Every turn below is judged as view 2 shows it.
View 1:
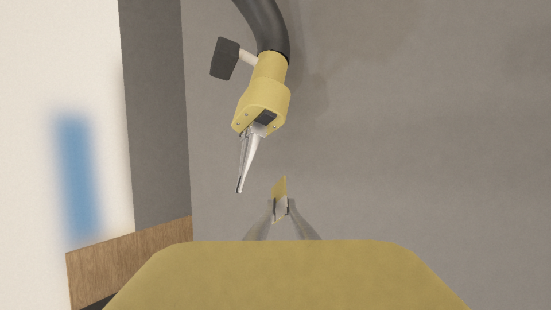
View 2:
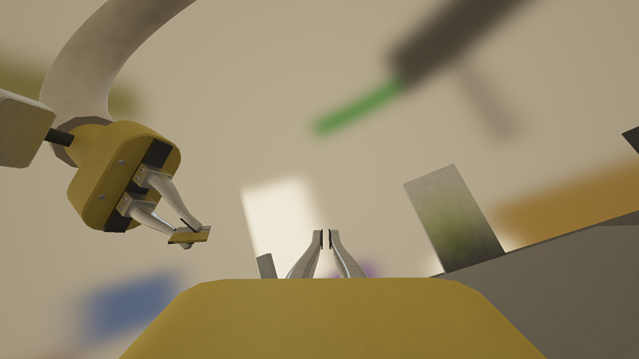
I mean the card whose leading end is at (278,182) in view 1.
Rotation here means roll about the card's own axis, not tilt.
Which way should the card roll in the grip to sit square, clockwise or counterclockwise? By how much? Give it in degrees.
Clockwise, 27°
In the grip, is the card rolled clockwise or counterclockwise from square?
Counterclockwise
